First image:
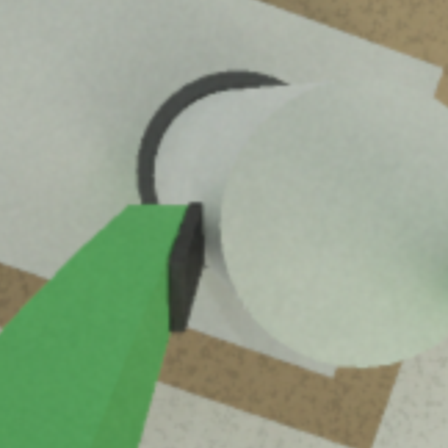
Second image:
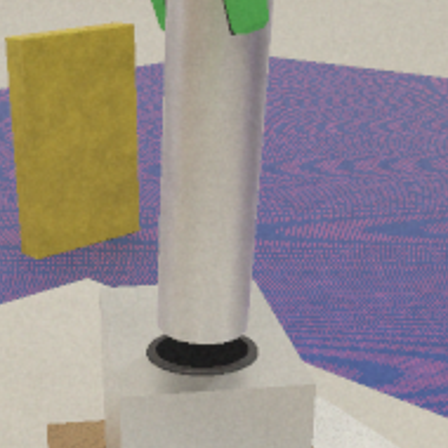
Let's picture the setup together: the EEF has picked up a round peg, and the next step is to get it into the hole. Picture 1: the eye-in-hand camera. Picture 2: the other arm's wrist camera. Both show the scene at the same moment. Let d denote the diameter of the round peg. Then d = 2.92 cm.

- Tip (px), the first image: (238, 173)
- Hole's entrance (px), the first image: (237, 171)
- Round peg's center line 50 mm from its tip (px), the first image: (280, 190)
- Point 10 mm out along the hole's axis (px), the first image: (239, 174)
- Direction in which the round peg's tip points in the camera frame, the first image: [-0.18, 0.02, 0.98]
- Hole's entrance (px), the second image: (202, 348)
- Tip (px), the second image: (202, 322)
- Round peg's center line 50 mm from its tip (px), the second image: (210, 171)
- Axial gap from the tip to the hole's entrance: 9.0 mm
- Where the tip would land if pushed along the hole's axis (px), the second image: (202, 348)
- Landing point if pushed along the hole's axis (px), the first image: (237, 171)
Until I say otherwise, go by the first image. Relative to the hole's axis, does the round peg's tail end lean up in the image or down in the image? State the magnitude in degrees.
0°
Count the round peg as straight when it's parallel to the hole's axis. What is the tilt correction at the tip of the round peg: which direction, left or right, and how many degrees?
Right, 5°
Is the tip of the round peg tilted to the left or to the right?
The tip is tilted to the left.
